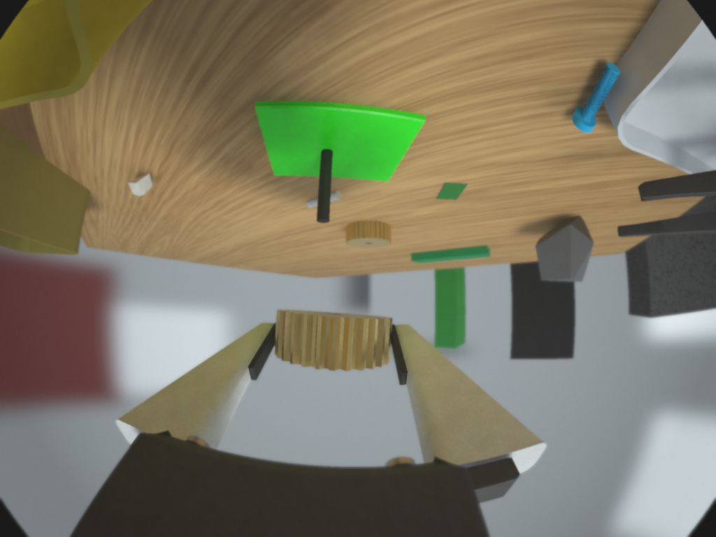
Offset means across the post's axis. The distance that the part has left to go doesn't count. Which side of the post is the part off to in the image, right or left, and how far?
Right, 6.3 mm

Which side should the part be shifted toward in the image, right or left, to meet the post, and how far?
Left, 6.3 mm

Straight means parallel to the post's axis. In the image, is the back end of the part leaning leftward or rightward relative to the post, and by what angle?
Leftward, 3°

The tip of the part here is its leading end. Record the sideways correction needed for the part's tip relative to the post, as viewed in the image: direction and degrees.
Left, 3°

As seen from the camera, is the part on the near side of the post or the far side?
near

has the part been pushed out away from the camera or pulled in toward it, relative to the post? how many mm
pulled in toward the camera, 8.4 mm

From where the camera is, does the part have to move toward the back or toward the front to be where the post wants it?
back
